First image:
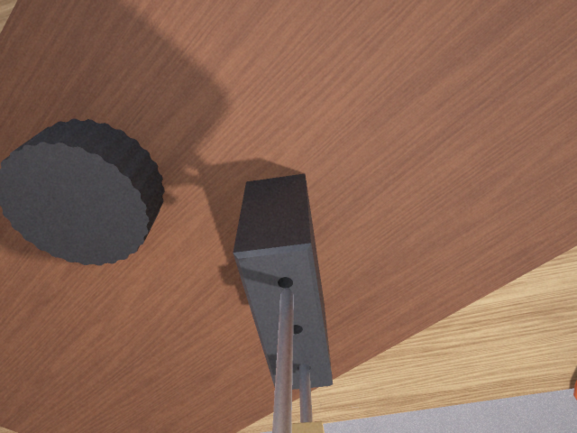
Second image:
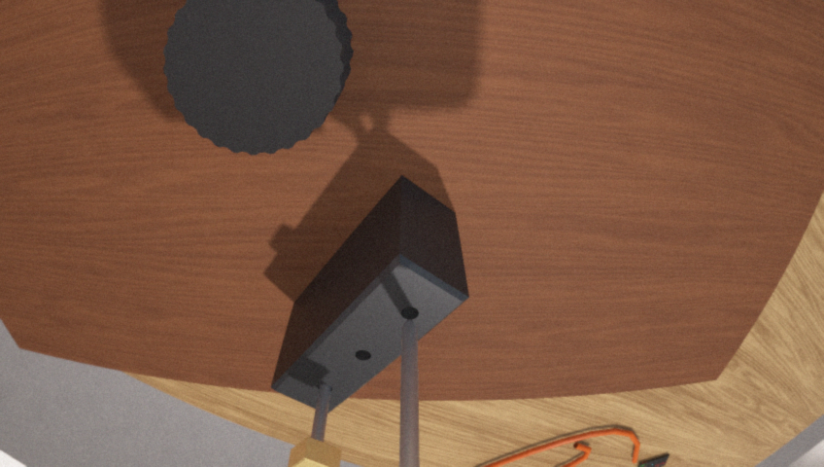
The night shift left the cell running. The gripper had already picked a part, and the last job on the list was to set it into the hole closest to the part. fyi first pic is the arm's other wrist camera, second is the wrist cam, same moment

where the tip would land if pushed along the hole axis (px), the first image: (287, 284)
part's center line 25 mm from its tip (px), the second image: (409, 381)
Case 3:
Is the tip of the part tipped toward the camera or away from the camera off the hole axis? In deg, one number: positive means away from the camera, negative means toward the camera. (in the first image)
1
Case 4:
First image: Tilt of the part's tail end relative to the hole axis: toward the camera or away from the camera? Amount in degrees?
1° toward
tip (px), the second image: (409, 322)
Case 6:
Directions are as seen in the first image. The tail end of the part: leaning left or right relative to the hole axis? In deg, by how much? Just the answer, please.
2° left
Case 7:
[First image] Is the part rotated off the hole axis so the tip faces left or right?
right
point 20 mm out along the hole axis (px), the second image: (409, 359)
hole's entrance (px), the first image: (285, 282)
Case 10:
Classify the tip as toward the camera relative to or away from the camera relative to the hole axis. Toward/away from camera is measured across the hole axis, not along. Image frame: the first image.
away
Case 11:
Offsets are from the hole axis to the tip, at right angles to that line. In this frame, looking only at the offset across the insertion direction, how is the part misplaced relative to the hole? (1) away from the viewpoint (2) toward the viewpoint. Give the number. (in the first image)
1
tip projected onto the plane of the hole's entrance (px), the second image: (409, 315)
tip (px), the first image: (287, 289)
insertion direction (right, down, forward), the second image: [0.00, -0.56, 0.83]
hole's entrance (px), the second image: (409, 313)
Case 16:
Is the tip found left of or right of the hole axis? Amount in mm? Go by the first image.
0.7 mm right
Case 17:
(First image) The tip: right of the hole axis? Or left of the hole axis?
right
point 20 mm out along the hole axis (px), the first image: (285, 324)
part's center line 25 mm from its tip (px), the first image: (285, 344)
